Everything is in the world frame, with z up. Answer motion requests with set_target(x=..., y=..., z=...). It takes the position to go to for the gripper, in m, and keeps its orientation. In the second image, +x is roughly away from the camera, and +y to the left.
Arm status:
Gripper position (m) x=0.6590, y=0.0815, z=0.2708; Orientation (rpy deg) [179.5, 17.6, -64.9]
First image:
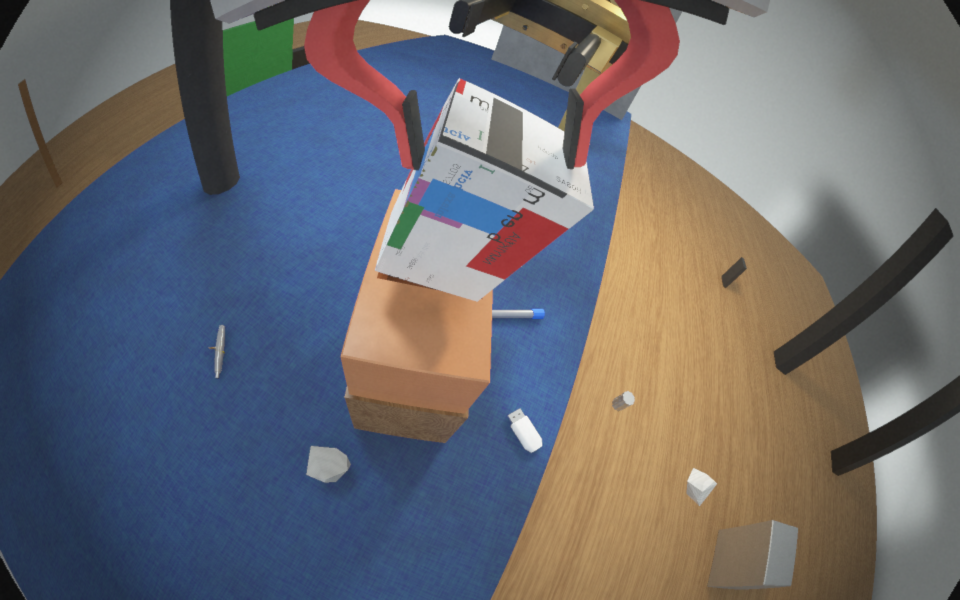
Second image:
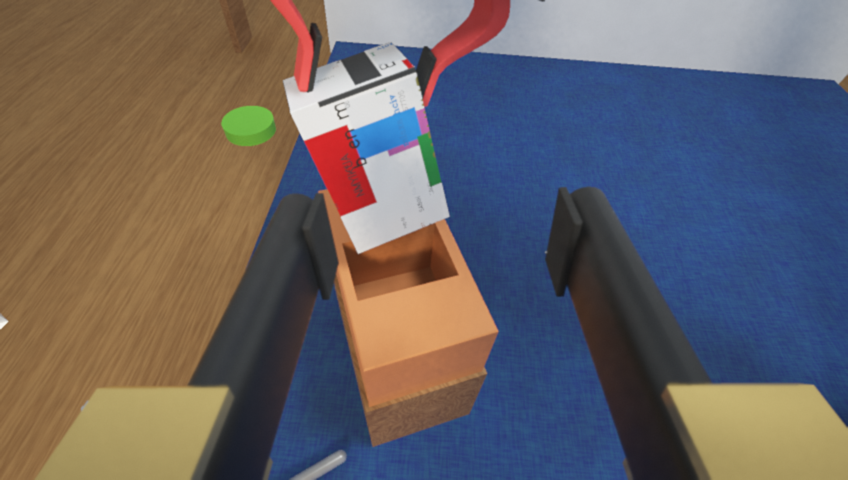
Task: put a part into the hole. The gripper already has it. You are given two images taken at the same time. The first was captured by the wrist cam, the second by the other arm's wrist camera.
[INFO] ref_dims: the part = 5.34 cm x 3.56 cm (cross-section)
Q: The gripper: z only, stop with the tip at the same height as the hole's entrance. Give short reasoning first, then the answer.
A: Now at x=0.6590, y=0.0815, z=0.2708
Move by x=0.0000, y=0.0000, z=-0.0203
x: 0.6590 + 0.0000 = 0.6590
y: 0.0815 + 0.0000 = 0.0815
z: 0.2708 - 0.0203 = 0.2505
Answer: set_target(x=0.6590, y=0.0815, z=0.2505)
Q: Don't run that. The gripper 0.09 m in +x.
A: set_target(x=0.7490, y=0.0815, z=0.2708)
